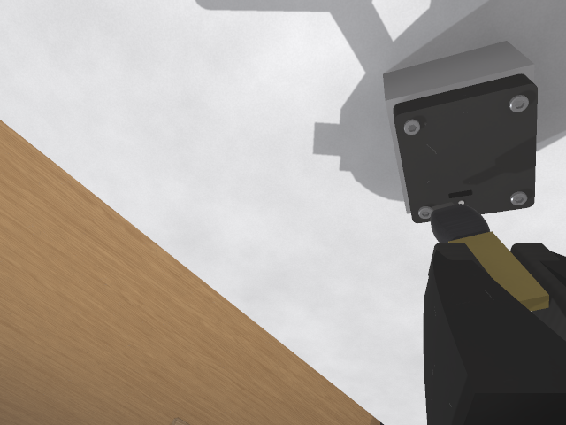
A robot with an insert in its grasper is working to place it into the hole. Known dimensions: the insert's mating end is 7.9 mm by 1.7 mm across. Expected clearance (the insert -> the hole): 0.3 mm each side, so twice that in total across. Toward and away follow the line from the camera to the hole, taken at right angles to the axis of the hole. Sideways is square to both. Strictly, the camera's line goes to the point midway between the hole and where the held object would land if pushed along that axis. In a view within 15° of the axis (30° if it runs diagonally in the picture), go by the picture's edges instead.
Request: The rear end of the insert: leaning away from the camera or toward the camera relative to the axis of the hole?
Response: Toward
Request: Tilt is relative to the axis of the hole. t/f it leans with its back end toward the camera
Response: true
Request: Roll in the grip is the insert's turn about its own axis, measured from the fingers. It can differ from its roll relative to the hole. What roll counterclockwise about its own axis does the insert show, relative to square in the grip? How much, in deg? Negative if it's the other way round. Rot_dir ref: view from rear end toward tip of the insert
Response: +17
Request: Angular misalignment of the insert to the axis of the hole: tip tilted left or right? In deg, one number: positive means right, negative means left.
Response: -13
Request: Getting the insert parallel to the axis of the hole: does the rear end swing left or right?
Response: Left
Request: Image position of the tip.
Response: (441,206)
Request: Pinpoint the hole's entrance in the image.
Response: (460,194)
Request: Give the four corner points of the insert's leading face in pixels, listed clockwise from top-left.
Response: (430,206), (452,201), (452,205), (431,210)
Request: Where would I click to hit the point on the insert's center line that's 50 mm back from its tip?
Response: (511,293)
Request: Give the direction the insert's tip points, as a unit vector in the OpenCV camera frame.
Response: [-0.01, -0.47, 0.88]
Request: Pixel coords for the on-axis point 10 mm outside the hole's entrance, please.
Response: (465,209)
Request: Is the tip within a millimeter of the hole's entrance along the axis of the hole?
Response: No
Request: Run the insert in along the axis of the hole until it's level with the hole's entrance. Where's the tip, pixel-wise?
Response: (439,196)
